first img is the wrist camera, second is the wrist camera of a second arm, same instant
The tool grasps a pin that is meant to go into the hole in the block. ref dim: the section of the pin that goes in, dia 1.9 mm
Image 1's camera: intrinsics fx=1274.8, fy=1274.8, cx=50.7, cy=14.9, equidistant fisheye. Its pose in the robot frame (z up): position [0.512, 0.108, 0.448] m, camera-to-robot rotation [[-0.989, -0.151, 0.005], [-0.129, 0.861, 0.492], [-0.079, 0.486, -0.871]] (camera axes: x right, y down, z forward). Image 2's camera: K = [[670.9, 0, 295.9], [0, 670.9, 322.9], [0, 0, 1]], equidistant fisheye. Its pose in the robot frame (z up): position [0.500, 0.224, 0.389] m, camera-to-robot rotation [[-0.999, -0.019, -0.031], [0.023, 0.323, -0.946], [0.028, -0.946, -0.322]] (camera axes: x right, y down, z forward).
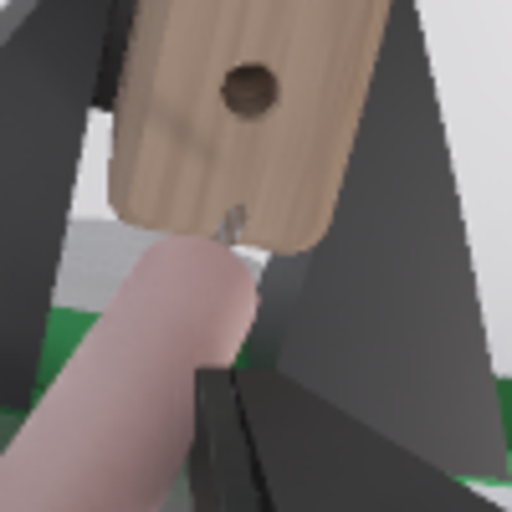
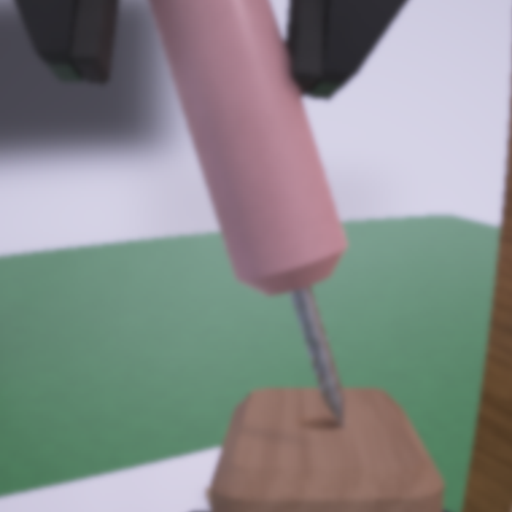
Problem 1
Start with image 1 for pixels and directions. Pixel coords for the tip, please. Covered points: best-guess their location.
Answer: (244, 203)
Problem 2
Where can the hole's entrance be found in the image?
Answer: (249, 92)
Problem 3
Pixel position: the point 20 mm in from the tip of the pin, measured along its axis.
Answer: (176, 323)
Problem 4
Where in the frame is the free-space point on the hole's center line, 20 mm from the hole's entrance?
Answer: (269, 200)
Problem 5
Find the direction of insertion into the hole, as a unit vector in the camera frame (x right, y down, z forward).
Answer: [0.08, -0.32, 0.95]
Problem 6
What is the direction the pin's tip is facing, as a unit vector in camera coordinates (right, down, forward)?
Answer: [0.37, -0.30, 0.88]
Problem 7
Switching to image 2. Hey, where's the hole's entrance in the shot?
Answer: (321, 421)
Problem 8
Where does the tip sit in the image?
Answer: (343, 428)
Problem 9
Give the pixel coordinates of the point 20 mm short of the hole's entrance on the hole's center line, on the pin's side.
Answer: (322, 223)
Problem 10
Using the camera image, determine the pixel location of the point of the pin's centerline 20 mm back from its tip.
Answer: (274, 208)
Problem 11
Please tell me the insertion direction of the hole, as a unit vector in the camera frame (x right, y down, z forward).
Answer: [0.00, 0.99, 0.14]
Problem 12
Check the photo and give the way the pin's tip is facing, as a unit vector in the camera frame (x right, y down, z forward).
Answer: [0.30, 0.93, 0.20]
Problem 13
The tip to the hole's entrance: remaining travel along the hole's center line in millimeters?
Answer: 2 mm
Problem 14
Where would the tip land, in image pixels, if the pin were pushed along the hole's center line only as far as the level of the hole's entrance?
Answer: (342, 451)
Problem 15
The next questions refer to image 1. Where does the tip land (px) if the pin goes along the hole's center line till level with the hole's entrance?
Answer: (243, 192)
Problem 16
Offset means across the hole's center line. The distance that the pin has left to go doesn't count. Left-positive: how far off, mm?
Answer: 2 mm
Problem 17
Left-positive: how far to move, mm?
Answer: -2 mm
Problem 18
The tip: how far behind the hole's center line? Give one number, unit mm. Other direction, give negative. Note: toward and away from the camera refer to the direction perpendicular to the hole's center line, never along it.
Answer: 9
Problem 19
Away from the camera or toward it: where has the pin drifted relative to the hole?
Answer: Away from it
